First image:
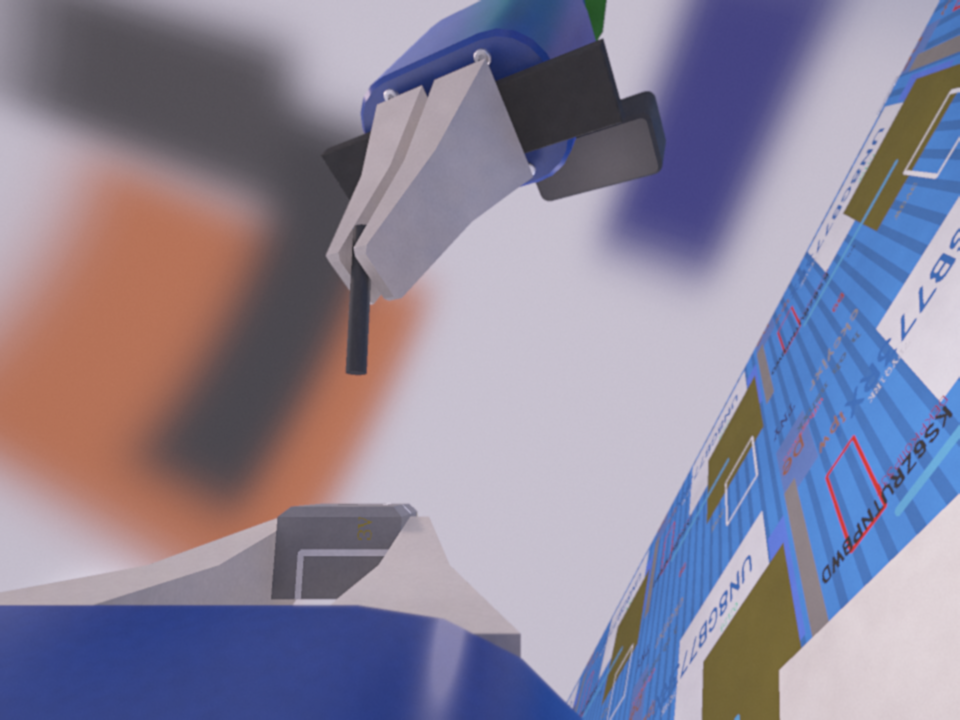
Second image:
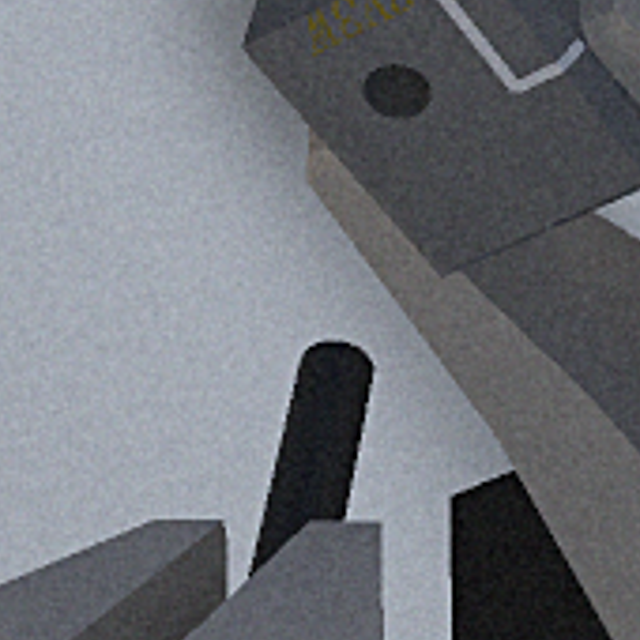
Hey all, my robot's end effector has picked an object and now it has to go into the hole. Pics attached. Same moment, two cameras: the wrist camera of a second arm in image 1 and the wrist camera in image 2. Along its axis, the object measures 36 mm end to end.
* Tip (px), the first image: (356, 373)
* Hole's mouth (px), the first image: (349, 504)
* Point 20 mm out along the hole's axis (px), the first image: (354, 412)
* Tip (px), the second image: (336, 367)
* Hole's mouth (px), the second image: (397, 92)
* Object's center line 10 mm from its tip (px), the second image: (310, 486)
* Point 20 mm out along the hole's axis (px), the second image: (358, 272)
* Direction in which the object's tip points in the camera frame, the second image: [0.01, -0.55, 0.84]
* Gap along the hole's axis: 0.0290 m
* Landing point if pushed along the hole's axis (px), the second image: (397, 91)
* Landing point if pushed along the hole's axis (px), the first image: (349, 504)
